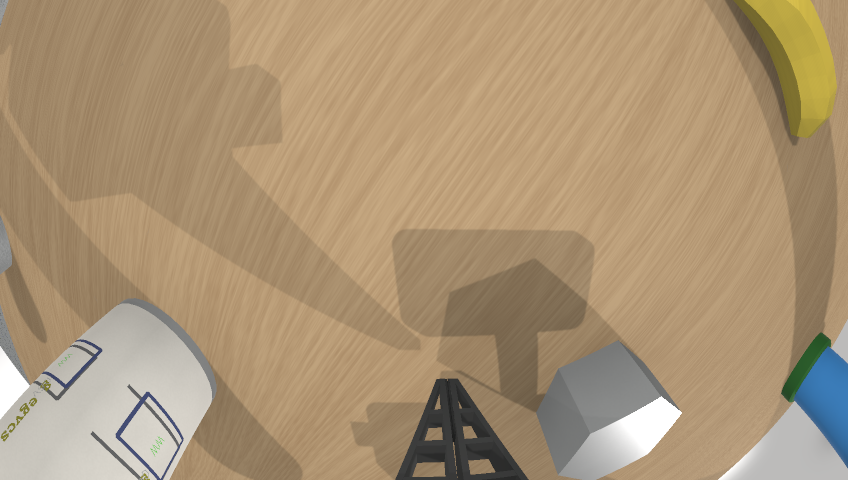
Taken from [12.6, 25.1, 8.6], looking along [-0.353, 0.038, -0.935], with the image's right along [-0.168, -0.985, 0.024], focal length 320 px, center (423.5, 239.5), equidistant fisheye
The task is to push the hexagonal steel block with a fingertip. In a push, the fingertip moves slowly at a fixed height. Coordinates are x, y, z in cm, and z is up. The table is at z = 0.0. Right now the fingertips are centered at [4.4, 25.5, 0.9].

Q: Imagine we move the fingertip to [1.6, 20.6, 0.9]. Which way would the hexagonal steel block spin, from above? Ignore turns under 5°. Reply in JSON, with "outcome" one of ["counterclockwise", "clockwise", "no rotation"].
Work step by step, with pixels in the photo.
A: The push goes from [446, 383] to [572, 402].
In the photo, it goes mostly right.
The center of mass is at [607, 415]. Projected to the push's height, it's at [600, 402].
The push's line passes through the center of mass.
Pushing right, through the center of mass, slides it with almost no turn.
Answer: {"outcome": "no rotation"}
